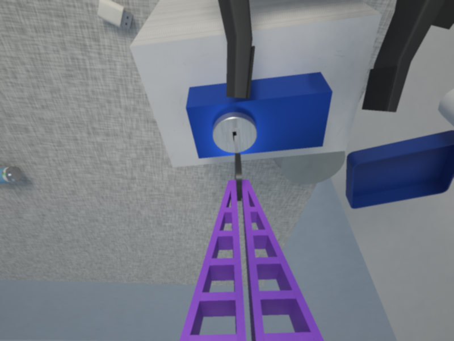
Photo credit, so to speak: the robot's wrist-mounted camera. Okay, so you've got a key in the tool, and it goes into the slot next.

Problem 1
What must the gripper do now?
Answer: Roll the key 6° counterclockwise, as seen from its tail end. Then guide it straight in.
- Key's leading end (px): (235, 137)
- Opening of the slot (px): (234, 136)
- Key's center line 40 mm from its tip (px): (238, 185)
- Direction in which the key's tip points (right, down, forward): [-0.02, -0.71, 0.70]
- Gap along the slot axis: 0.0 cm
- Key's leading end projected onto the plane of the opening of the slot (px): (235, 136)
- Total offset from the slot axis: 0.1 cm
